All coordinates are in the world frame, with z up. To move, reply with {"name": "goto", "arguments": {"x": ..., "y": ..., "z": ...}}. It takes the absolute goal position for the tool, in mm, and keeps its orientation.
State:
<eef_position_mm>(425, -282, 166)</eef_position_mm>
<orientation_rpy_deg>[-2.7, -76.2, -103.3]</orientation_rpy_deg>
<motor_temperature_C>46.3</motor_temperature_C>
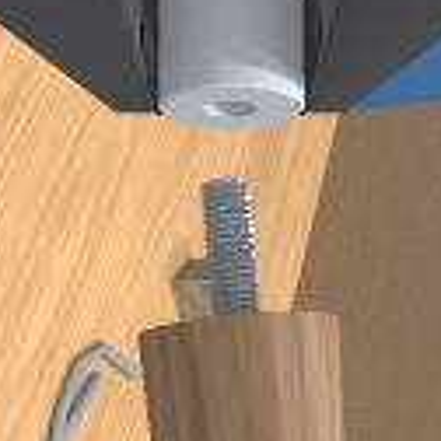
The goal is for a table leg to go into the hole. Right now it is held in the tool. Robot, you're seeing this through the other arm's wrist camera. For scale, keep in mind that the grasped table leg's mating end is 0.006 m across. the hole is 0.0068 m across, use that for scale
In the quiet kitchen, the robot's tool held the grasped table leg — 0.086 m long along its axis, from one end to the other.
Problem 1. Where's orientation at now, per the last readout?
[-2.7, -76.2, -103.3]

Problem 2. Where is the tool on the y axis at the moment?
-282 mm
